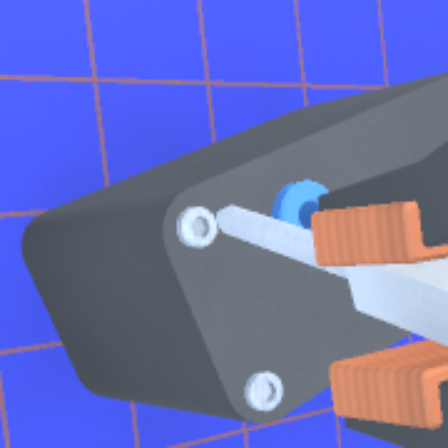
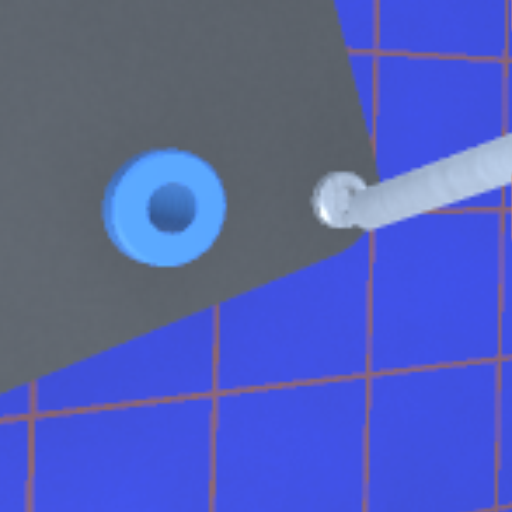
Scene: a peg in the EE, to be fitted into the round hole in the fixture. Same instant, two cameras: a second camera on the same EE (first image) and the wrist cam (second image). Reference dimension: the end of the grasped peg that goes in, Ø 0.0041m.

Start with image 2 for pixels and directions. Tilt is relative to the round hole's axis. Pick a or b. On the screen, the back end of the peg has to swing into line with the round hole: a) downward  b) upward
a

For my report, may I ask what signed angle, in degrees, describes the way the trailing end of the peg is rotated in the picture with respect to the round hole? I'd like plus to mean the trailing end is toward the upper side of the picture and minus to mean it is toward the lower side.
+14°

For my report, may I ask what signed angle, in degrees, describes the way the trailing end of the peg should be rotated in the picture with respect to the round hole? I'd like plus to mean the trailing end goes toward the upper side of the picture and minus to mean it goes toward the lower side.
-14°

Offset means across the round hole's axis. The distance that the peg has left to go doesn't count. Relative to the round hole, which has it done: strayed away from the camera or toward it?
away

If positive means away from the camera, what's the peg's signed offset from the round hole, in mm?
+17.5 mm
